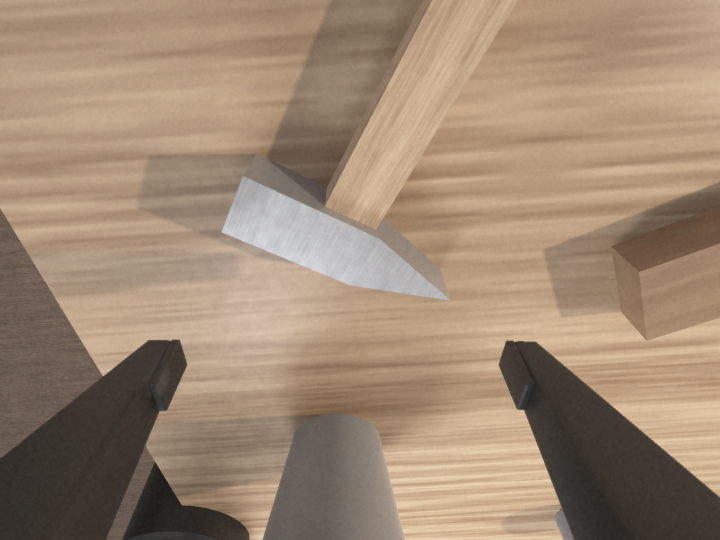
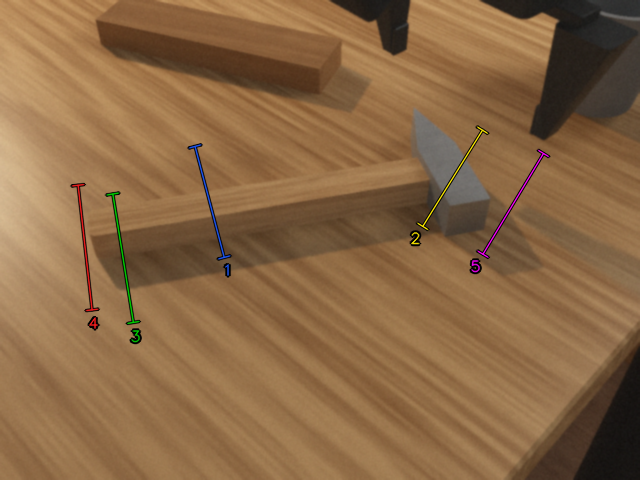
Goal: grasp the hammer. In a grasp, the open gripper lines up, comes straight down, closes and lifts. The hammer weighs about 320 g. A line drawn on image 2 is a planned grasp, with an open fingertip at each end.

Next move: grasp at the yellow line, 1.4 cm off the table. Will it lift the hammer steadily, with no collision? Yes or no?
Yes
